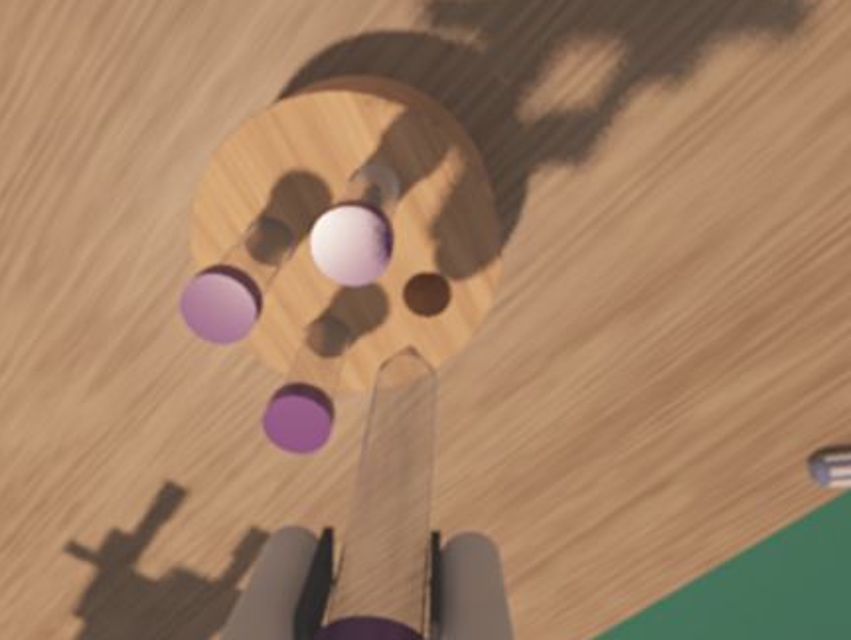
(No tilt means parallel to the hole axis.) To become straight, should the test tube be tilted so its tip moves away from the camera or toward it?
It should be tilted so its tip moves away from the camera.

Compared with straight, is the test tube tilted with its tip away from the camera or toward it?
It's tilted with its tip toward the camera.

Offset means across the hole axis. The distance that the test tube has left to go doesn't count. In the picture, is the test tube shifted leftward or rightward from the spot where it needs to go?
It's shifted leftward.

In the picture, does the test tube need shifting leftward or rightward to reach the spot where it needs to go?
It needs shifting rightward.
